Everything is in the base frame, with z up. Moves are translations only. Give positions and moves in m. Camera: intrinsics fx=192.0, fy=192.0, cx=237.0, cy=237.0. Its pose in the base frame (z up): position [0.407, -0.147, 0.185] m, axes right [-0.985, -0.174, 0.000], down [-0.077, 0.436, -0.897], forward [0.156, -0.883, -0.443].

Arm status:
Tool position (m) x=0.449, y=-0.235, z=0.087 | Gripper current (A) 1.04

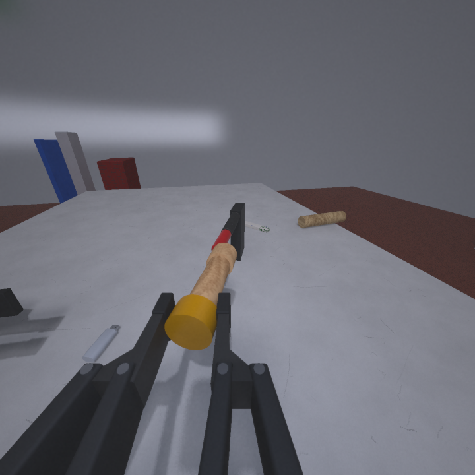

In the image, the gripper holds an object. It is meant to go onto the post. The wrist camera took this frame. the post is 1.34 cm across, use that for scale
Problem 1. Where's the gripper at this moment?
x=0.449, y=-0.235, z=0.087
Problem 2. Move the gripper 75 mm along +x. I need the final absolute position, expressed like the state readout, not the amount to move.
x=0.524, y=-0.235, z=0.087
